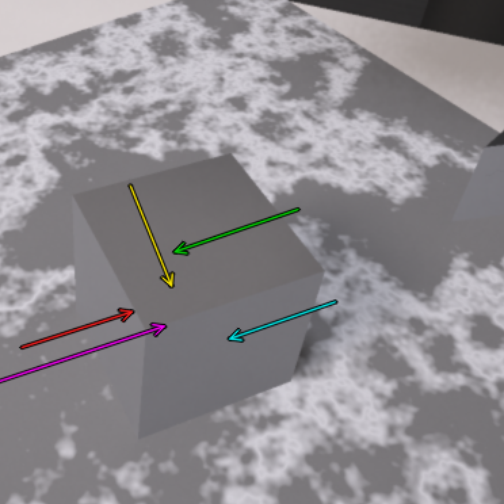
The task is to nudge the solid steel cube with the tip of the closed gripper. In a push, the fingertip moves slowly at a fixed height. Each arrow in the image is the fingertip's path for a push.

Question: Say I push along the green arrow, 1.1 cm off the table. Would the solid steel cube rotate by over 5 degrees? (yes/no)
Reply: yes
